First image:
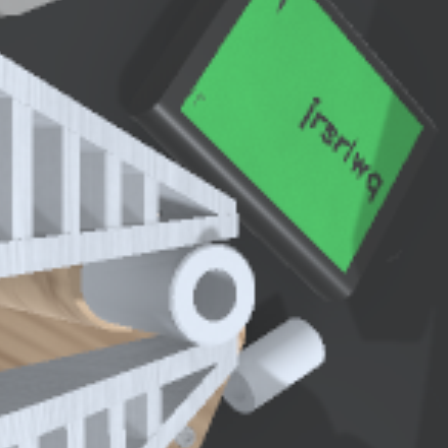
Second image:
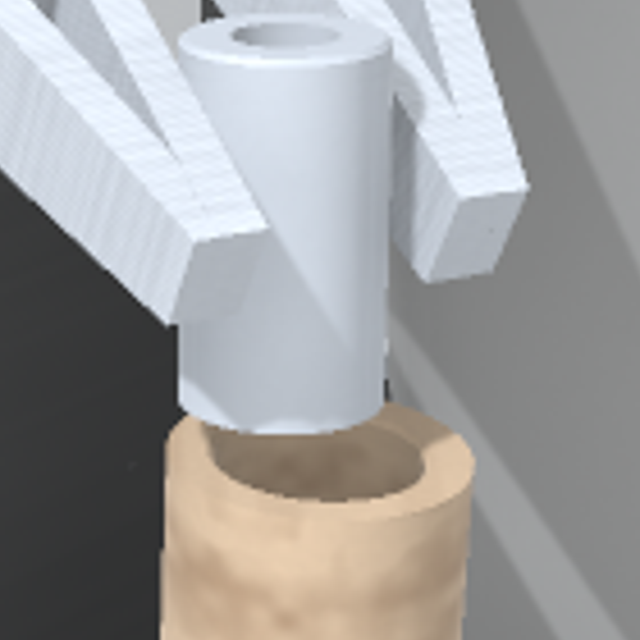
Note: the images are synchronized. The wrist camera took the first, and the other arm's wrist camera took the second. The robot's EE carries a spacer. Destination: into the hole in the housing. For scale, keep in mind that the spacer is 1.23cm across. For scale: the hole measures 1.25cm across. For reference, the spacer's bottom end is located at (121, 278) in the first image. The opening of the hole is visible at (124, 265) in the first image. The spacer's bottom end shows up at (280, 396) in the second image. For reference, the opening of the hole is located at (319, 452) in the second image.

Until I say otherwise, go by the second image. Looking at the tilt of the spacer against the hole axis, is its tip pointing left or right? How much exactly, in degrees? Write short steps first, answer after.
Tip at (280, 396)
20 mm back along its center line: (284, 72)
If it were straight, that would be at (295, 77)
The difference has a component of 11.4 px left
At about 17.62 px/mm, that's 11.4 / 17.62 = 0.6 mm
Its back end leans asin(0.6 / 20) = 2° that way, so its tip points right
Answer: right, 2 degrees
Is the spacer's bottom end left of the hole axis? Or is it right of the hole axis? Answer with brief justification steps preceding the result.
Tip at (280, 396), hole at (319, 452)
Gap along the axis ≈ 2.8 mm
Pushed straight in, it lands at (278, 440)
Its miss has a component of 41.7 px left
Scale that way ≈ 16.91 px/mm
Offset = 41.7 / 16.91 = 2.5 mm
Answer: left
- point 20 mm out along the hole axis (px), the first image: (214, 277)
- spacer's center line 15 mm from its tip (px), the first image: (182, 289)
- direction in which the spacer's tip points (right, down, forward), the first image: [-0.63, 0.00, 0.78]
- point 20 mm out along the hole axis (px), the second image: (336, 134)
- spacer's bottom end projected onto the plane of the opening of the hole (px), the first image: (109, 277)
